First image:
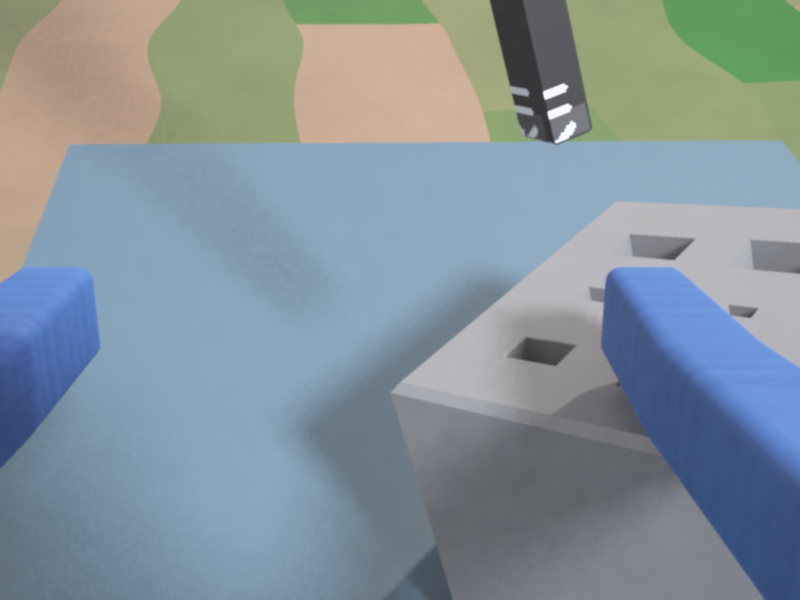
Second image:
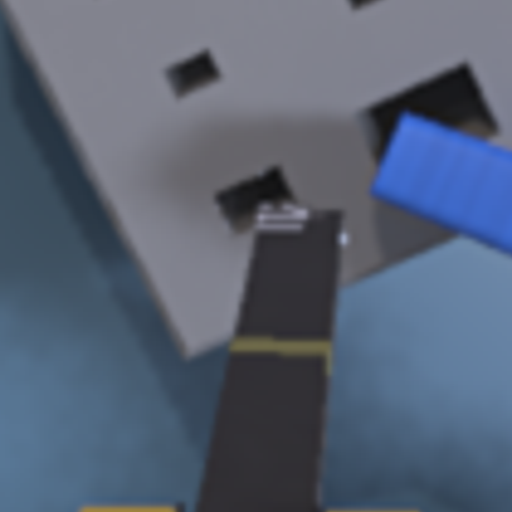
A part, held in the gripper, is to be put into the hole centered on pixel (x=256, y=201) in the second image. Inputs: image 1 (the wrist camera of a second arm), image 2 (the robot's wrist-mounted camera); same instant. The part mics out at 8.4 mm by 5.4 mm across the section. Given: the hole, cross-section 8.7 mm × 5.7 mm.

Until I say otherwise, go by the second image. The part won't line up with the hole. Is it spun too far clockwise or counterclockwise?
It's spun 27° too far clockwise.
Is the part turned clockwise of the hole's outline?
Yes.
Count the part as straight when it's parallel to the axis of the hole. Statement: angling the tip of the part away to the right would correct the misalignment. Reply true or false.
false
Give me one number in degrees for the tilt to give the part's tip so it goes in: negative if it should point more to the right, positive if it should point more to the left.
+2°
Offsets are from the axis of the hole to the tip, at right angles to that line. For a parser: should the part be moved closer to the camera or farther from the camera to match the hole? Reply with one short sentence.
It should be moved farther from the camera.
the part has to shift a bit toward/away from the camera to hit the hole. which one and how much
away, 6.3 mm
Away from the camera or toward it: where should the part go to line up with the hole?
Away from it
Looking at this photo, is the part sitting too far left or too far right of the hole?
It's sitting too far right.
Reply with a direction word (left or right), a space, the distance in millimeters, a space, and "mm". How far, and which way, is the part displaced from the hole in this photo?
right 5.3 mm
